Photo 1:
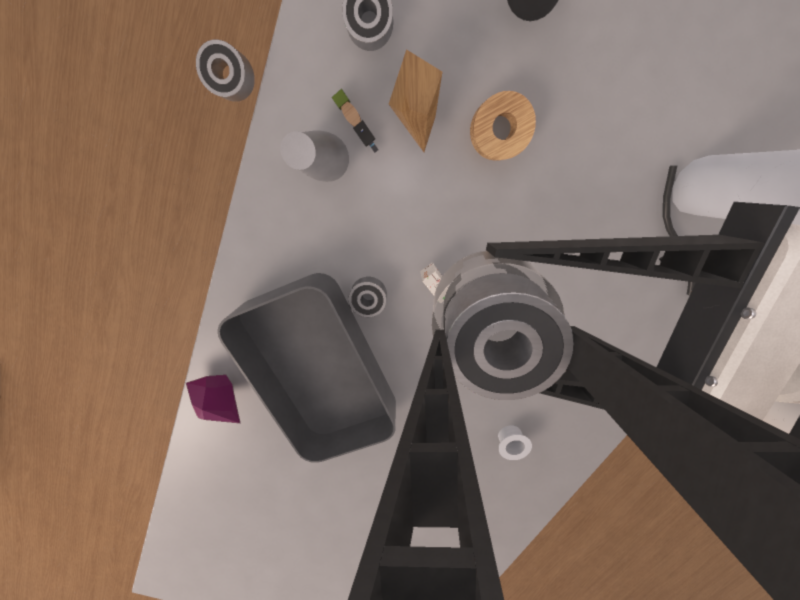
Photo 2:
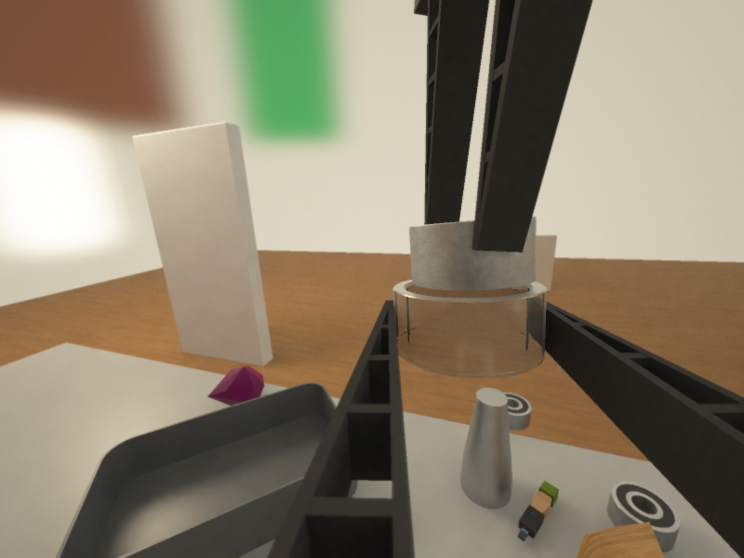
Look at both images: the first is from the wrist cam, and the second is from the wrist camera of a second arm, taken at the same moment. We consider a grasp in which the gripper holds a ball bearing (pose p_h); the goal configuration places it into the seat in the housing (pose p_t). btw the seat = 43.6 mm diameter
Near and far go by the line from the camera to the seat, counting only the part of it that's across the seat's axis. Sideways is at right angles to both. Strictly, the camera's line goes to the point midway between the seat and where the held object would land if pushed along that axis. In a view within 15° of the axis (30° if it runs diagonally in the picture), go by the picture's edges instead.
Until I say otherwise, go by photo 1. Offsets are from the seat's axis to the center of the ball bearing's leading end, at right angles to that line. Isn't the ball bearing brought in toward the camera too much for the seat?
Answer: Yes

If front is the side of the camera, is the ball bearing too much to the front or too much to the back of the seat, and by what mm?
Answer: Too much to the front, 1.8 mm.

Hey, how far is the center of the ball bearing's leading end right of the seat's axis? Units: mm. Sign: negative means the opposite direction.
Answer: 1.1
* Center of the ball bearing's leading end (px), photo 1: [498, 323]
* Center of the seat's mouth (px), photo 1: [496, 326]
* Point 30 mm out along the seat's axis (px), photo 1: [510, 365]
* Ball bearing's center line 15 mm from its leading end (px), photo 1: [504, 342]
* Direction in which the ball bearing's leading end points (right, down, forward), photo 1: [0.13, -0.38, 0.92]
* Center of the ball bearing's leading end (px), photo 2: [470, 279]
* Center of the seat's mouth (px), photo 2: [464, 285]
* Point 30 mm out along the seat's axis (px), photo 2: [463, 203]
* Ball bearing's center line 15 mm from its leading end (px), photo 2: [469, 238]
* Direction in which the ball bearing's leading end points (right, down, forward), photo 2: [0.08, 0.99, 0.15]
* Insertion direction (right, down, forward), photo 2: [0.05, 0.99, 0.15]
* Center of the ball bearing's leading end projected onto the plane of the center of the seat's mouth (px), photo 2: [470, 284]
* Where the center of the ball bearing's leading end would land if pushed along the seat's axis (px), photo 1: [497, 321]
